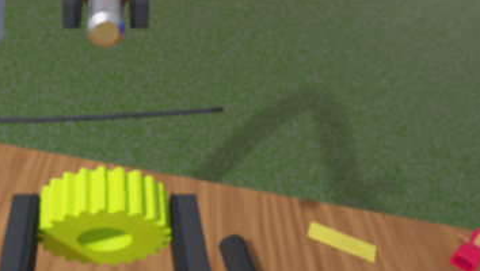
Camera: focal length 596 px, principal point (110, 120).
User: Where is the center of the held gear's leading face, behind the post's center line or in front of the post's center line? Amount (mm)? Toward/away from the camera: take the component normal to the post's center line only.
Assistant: Behind, 14 mm
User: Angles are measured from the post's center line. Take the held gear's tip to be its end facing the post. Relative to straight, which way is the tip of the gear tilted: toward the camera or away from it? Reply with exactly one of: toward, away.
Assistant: toward
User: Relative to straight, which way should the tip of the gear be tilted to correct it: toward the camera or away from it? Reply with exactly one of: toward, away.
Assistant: away
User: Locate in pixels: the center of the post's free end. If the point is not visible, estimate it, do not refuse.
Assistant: (106, 32)
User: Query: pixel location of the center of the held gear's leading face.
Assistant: (103, 200)
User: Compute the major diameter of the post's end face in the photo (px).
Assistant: 26 px
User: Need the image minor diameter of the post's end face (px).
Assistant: 23 px
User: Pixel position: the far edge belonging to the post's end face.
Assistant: (106, 44)
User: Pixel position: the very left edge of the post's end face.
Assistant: (93, 32)
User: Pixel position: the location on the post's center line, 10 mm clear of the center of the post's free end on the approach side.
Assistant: (106, 45)
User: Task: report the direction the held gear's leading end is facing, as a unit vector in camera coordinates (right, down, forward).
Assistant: [-0.02, -0.81, 0.58]
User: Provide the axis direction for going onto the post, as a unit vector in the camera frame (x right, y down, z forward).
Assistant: [-0.01, -0.55, 0.84]
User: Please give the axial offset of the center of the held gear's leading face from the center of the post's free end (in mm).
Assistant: 70 mm
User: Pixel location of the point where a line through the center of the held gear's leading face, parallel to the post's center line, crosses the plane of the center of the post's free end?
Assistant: (104, 69)
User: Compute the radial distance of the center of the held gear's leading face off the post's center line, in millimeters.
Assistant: 14 mm
